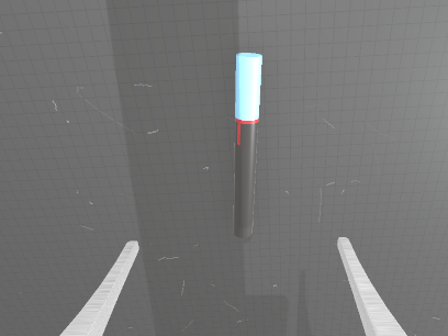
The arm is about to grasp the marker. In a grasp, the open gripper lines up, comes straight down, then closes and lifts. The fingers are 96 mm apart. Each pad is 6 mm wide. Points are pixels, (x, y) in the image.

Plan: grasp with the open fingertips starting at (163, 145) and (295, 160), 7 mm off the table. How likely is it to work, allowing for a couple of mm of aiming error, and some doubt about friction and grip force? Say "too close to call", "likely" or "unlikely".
likely
